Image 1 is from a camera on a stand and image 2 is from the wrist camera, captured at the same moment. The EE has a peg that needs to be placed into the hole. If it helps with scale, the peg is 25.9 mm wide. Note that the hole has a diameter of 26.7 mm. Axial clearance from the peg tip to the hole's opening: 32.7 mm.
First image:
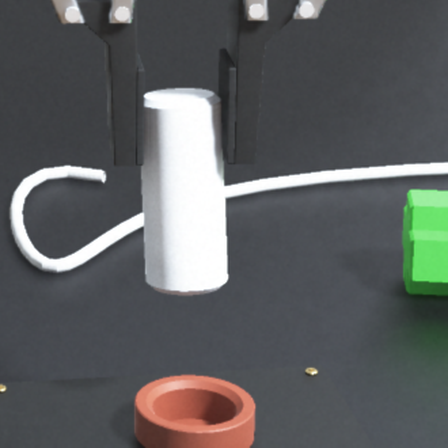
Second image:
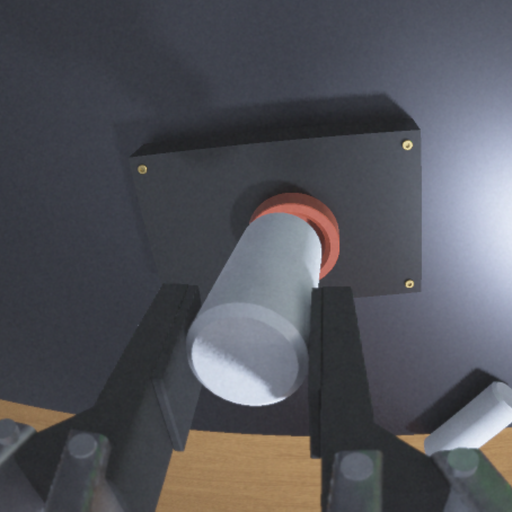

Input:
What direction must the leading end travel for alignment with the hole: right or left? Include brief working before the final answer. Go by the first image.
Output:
Leading end at (186, 285), hole at (194, 402)
Gap along the axis ≈ 32.7 mm
Pushed straight in, it lands at (184, 377)
Its miss has a component of 10.1 px left
Scale that way ≈ 3.14 px/mm
Offset = 10.1 / 3.14 = 3.2 mm
=> right
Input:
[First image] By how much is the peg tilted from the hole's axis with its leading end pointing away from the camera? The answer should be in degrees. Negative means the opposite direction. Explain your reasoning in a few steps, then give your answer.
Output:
If it were straight, the peg would be seen about 66° from end-on
It's seen about 73° from end-on
Its tail end leans 73 - 66 = 7° away from the camera, so its leading end points toward the camera
=> -7
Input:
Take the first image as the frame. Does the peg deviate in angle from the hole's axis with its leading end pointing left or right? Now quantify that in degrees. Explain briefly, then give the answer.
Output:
Leading end at (186, 285)
50 mm back along its center line: (180, 133)
If it were straight, that would be at (189, 138)
The difference has a component of 8.8 px left
At about 3.2 px/mm, that's 8.8 / 3.2 = 2.8 mm
Its tail end leans asin(2.8 / 50) = 3° that way, so its leading end points right
=> right, 3°
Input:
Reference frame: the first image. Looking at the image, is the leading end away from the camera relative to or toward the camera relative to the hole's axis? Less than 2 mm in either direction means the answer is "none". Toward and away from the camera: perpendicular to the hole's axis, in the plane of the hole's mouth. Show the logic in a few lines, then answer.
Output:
The first image: leading end at (186, 285), hole at (194, 402)
The second image: leading end at (281, 249), hole at (291, 247)
Let g be the gap along the axis, d the offset away from the first image's camera, and s the offset to the right in the first image
s ≈ -3.2 mm
In the first image it looks 36.9 mm out along the axis: 0.89 g + 0.47 d = 36.9
In the second image it looks 1.1 mm out along the axis: 0.49 g - 0.87 d = 1.1
Solving: g = 32.5 mm, d = 17.0 mm
=> away
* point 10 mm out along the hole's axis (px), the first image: (195, 373)
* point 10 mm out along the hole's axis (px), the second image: (290, 260)
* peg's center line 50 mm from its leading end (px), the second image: (254, 331)
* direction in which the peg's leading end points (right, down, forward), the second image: [0.04, -0.29, 0.96]
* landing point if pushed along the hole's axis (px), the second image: (288, 206)
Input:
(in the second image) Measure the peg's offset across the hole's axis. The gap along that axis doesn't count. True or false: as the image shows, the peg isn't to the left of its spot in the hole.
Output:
False
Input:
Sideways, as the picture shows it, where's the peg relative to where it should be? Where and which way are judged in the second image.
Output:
Too far left
